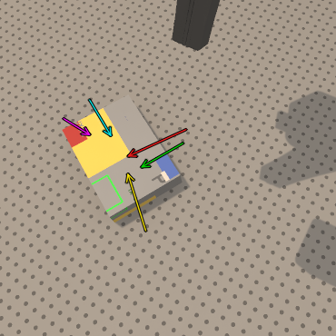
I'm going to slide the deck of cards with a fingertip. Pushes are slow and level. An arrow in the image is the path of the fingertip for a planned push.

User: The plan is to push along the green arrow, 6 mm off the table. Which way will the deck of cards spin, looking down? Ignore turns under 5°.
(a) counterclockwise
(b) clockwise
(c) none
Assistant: b
